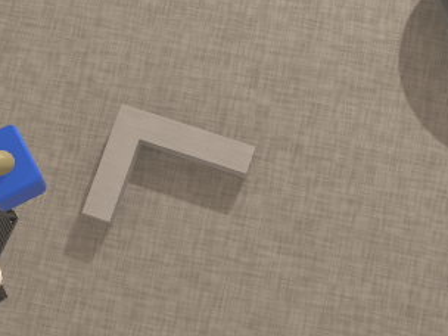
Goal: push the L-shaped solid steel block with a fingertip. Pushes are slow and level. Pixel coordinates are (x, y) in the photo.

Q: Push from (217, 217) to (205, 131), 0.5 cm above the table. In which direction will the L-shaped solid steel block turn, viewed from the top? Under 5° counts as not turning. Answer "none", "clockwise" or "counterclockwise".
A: counterclockwise

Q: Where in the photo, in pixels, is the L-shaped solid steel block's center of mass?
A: (156, 155)

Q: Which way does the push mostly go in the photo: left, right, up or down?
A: up
